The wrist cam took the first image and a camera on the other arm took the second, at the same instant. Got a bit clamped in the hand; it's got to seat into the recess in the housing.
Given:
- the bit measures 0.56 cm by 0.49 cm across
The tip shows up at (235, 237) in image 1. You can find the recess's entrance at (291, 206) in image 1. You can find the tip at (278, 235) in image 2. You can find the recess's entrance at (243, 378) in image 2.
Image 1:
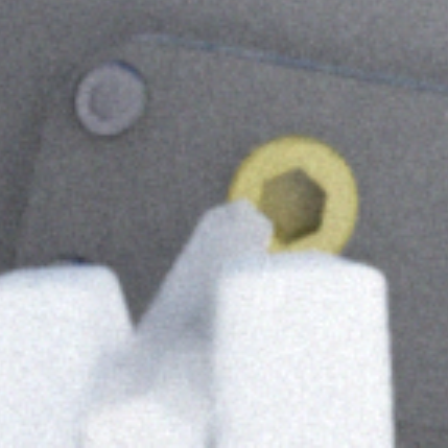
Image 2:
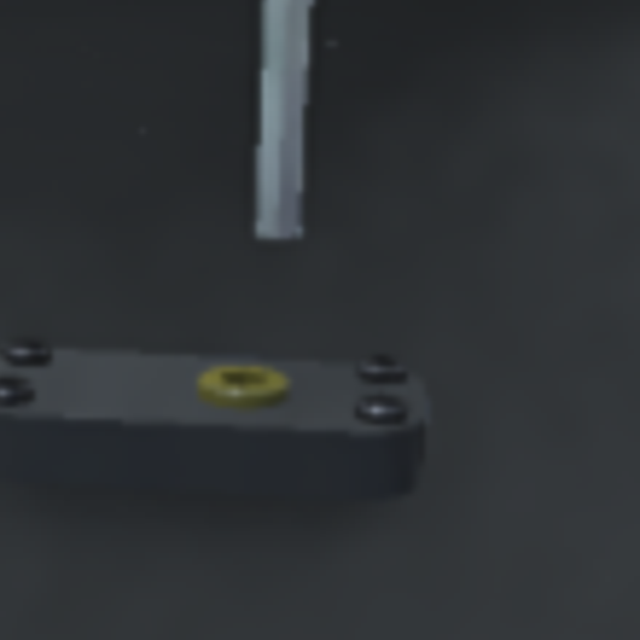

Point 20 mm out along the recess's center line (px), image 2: (249, 217)
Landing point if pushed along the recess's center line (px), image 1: (251, 202)
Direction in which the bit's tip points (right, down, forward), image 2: [-0.02, 0.90, 0.43]
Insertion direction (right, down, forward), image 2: [-0.02, 0.90, 0.43]
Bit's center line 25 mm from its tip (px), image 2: (287, 19)
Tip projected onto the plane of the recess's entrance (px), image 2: (271, 379)

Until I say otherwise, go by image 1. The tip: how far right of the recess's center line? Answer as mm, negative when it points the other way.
-3.5

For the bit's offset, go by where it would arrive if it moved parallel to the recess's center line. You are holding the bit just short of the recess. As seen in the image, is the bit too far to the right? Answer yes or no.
No
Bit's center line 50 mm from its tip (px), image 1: (151, 428)

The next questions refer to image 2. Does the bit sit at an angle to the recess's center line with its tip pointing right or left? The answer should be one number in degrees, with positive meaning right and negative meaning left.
0
